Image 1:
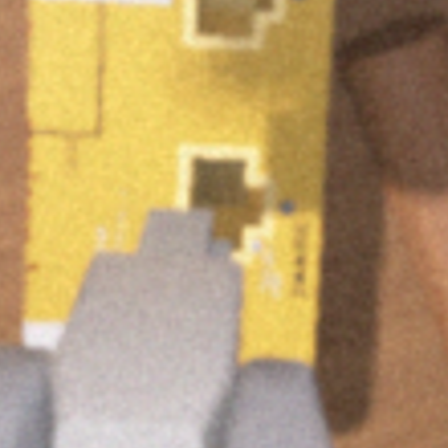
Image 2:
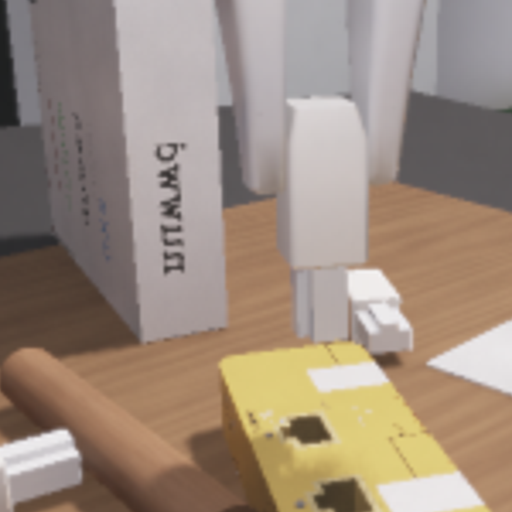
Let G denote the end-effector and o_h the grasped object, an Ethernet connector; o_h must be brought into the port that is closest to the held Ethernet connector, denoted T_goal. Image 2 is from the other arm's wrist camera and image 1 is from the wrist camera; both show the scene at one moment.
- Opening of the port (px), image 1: (216, 204)
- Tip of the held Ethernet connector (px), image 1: (179, 260)
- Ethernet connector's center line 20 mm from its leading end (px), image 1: (159, 345)
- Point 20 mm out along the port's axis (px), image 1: (204, 270)
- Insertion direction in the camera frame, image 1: [-0.01, -0.19, 0.98]
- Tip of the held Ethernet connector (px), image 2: (322, 330)
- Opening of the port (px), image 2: (309, 429)
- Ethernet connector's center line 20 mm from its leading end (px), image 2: (321, 231)
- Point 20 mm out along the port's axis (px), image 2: (308, 338)
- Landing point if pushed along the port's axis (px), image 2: (324, 431)
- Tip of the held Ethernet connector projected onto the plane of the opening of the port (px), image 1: (195, 189)

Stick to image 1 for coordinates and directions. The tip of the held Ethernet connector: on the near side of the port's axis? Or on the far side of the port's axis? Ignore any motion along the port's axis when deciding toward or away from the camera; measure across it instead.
Near side

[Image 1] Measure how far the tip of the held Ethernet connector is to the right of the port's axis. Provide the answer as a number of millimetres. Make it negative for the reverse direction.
-2.8

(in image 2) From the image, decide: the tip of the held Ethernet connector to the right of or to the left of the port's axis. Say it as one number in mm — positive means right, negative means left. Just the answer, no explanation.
2.9

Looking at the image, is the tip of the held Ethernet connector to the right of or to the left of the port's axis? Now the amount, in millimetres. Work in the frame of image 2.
2.9 mm right
